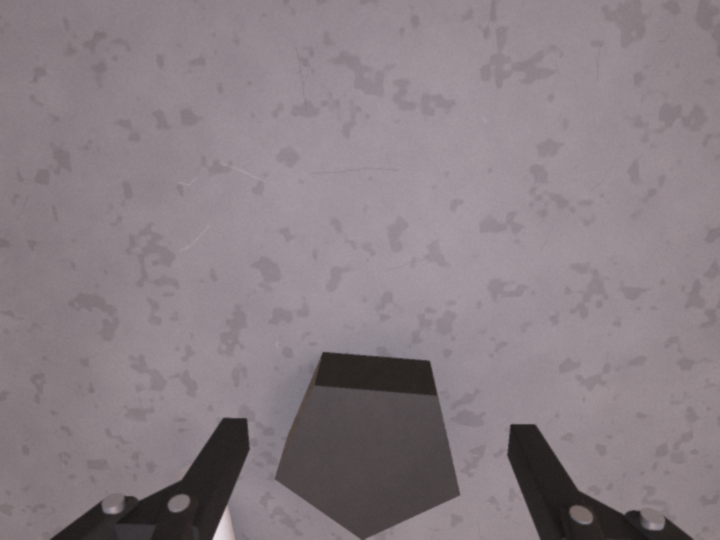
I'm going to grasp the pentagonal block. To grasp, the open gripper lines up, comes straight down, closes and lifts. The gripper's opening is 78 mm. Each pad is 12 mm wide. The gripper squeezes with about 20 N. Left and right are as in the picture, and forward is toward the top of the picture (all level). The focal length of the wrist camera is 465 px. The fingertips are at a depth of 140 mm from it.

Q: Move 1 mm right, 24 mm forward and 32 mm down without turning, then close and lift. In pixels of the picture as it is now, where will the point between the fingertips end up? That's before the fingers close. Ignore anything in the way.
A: [380, 321]

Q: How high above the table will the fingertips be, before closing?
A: 5 mm

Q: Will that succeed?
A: No

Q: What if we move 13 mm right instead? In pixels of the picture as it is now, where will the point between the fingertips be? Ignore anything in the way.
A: [422, 438]

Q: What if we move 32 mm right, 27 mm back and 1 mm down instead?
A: [476, 511]
